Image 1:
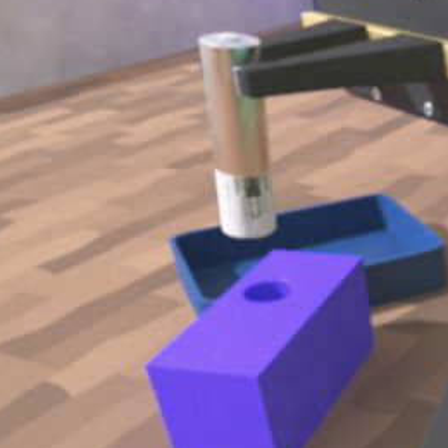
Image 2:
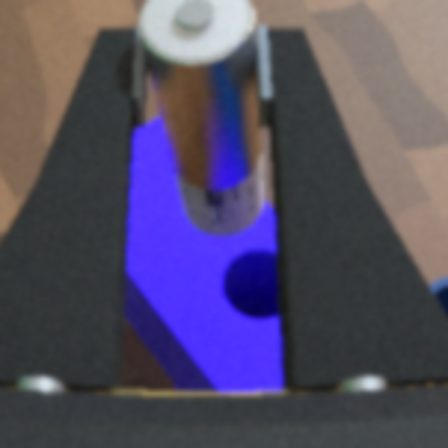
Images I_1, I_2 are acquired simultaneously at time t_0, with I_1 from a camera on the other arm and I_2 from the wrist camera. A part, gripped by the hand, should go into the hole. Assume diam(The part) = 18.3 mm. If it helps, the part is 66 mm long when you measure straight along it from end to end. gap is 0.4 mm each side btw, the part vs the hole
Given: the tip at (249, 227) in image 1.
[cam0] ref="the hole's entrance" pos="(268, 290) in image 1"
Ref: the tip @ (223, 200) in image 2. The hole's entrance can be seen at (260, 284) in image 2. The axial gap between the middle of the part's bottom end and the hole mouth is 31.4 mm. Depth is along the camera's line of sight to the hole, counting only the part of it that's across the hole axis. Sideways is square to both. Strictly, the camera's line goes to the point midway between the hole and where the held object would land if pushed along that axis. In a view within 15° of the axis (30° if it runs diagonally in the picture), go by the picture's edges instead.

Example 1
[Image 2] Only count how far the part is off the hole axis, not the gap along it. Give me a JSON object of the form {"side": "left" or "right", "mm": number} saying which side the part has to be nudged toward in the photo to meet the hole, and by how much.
{"side": "right", "mm": 10.5}

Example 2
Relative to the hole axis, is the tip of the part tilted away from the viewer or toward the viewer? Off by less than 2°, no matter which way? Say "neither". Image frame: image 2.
Away

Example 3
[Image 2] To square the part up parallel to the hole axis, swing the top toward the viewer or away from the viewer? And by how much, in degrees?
5° away

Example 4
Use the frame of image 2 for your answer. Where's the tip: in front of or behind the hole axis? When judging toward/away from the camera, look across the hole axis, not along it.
Behind

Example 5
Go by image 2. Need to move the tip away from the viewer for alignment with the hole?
No

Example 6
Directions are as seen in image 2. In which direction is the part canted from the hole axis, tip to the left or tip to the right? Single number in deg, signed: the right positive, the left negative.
5
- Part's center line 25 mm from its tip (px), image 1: (242, 161)
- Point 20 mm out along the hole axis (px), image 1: (258, 244)
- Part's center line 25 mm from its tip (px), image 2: (214, 144)
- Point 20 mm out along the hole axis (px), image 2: (265, 247)
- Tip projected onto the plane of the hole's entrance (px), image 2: (220, 263)
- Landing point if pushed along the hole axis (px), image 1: (267, 304)
